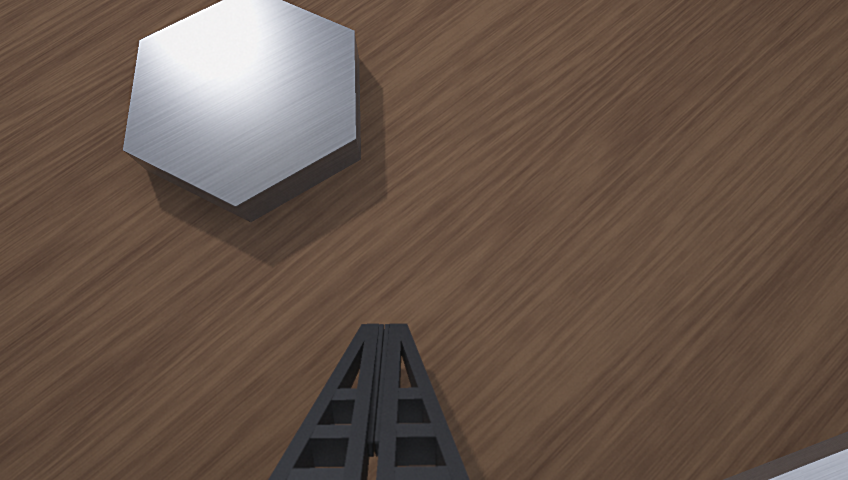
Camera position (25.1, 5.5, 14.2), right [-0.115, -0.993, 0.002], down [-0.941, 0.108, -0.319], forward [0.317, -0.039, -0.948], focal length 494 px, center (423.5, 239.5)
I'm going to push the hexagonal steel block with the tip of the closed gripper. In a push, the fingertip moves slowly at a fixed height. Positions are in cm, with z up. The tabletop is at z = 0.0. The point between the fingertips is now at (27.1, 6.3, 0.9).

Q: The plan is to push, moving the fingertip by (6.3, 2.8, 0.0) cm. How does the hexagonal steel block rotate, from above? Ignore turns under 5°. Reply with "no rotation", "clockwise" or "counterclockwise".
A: no rotation

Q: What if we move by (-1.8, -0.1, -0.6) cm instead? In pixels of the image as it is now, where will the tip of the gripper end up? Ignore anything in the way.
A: (397, 400)
